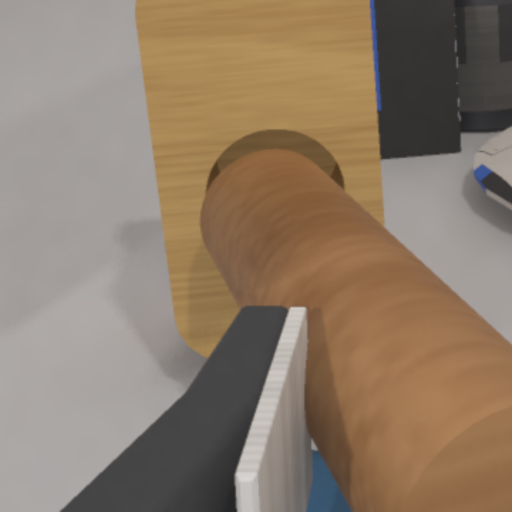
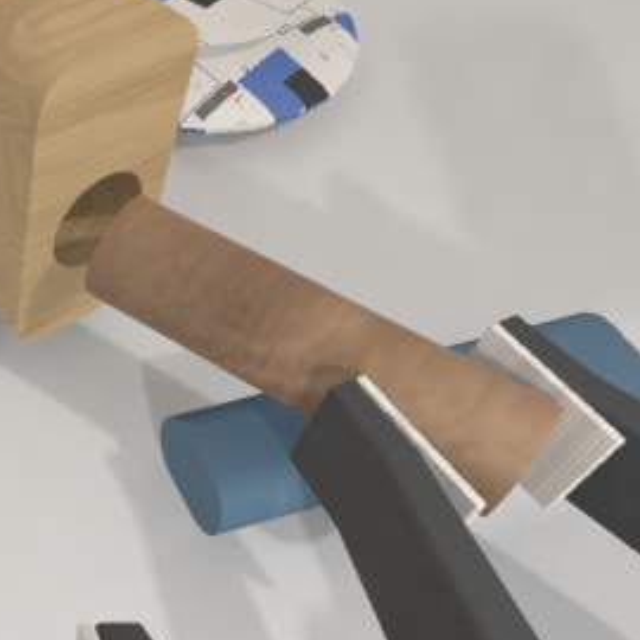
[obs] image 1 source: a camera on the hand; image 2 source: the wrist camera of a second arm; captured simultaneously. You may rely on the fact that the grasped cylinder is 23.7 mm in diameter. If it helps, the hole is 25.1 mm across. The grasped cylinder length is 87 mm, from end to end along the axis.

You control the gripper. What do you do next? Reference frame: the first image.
Swing the grasped cylinder's back end 16° to the left, pivoting on its tip. Move the grasped cylinder 1.2 mm to the right and 0.7 mm toward the viewer. Then slide it straight in.
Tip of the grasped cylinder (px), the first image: x=268, y=214
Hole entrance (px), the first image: x=276, y=195
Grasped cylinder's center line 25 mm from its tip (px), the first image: x=311, y=268
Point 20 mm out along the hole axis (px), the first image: x=275, y=238
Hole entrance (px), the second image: x=97, y=221
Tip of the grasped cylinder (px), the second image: x=117, y=245
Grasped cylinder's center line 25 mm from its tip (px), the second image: x=219, y=300
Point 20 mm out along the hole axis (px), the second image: x=159, y=274
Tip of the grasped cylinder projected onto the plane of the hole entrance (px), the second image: x=93, y=224
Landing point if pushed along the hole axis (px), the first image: x=269, y=198
